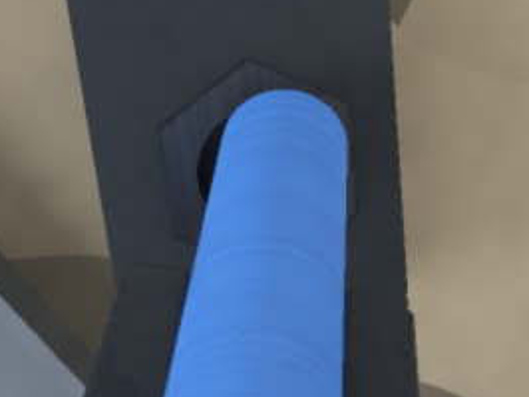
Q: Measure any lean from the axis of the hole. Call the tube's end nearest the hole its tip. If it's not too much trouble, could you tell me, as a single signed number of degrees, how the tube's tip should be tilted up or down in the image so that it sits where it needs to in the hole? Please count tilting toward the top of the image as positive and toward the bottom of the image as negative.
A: -18°
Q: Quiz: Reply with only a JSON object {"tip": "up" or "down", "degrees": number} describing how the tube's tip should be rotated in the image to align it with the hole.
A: {"tip": "down", "degrees": 18}
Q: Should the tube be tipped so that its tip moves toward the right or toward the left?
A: Its tip should move toward the left.
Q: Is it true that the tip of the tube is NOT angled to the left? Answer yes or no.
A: yes
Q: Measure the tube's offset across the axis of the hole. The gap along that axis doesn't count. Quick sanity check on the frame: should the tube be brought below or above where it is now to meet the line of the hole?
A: Below
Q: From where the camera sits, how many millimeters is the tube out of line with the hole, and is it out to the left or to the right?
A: 2.2 mm, to the right
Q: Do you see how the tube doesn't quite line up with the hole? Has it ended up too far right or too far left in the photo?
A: It's ended up too far right.
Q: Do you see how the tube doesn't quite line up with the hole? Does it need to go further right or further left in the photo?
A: It needs to go further left.
